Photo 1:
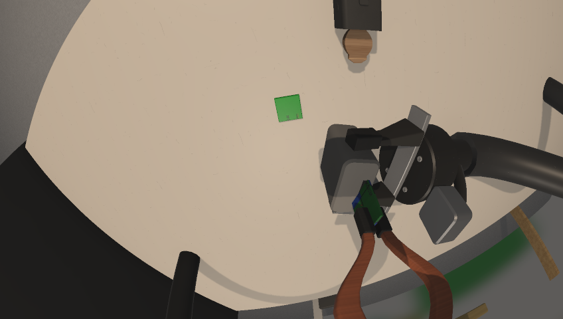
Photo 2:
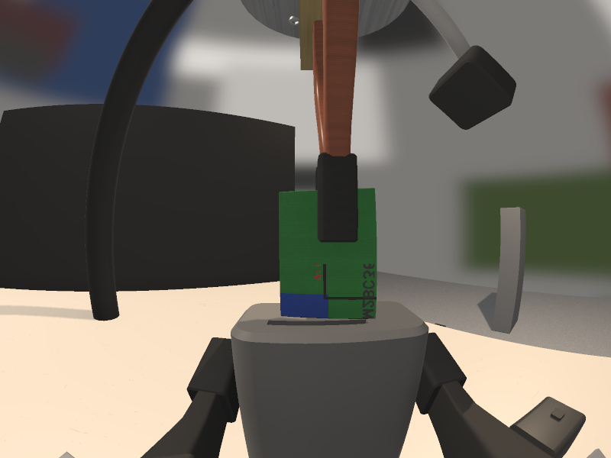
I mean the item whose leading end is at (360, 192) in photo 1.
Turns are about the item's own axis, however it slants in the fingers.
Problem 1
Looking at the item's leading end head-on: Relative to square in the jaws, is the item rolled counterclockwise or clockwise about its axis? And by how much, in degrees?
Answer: 11 deg counterclockwise
